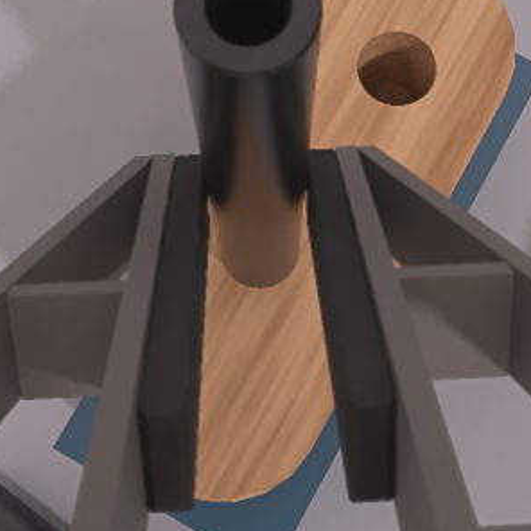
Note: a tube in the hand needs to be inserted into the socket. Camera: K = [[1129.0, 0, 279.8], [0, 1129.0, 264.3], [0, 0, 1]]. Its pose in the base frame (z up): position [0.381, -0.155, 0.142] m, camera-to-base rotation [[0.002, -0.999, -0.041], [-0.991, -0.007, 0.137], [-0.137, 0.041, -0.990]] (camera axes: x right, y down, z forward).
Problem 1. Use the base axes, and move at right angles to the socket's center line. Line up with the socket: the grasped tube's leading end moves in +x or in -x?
+x

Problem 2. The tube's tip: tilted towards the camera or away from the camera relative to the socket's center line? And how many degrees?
0 degrees

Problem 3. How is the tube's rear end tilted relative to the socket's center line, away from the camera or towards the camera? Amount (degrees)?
0 degrees

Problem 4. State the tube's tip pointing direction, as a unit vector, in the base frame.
[-0.26, 0.14, -0.96]

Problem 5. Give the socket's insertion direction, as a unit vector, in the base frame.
[-0.26, 0.14, -0.96]

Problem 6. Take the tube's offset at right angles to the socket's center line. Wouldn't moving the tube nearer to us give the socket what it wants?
No
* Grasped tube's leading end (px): (259, 249)
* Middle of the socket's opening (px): (396, 68)
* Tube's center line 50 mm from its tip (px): (249, 38)
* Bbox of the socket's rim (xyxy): [357, 31, 436, 105]
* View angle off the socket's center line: 23 degrees
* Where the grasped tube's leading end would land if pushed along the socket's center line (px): (259, 254)
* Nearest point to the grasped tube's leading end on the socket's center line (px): (399, 59)
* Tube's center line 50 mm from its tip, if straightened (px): (249, 38)
